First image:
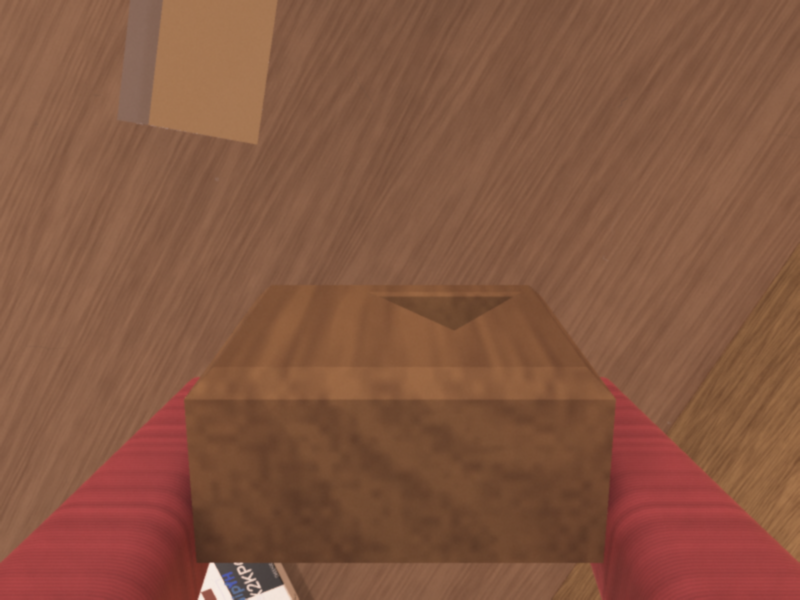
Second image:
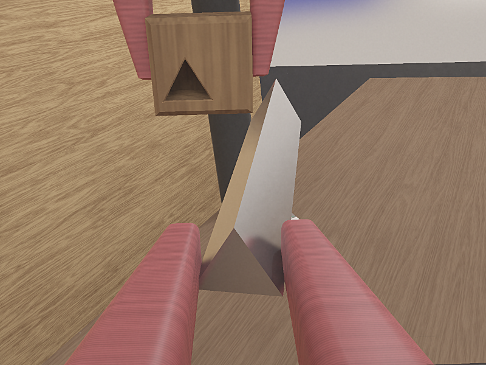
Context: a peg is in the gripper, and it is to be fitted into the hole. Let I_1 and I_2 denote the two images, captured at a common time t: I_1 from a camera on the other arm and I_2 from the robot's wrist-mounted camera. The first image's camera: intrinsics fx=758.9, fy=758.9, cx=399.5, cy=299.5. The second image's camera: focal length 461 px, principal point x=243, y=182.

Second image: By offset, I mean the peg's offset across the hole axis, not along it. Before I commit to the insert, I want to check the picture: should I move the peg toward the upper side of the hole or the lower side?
Move it toward the upper side in the picture.
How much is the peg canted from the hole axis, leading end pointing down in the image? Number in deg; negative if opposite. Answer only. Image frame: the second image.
-5
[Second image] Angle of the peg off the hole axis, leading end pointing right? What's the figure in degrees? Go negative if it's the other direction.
10
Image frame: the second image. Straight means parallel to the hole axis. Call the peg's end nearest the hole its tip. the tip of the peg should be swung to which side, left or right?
left
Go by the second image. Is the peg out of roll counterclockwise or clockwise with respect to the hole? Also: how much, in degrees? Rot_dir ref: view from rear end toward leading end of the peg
0°
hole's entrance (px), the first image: x=447, y=303
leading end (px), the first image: x=175, y=130
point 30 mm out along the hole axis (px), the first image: x=451, y=63
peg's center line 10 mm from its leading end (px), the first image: x=185, y=49
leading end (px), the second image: x=276, y=107
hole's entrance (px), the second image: x=187, y=86
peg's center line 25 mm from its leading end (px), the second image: x=269, y=134
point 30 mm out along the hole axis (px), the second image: x=179, y=106
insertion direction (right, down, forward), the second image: [-0.02, -0.42, 0.91]
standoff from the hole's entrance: 22 mm
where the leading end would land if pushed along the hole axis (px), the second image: x=271, y=92
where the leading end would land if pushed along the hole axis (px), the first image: x=188, y=296
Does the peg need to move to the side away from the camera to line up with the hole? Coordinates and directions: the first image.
No
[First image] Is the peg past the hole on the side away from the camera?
Yes
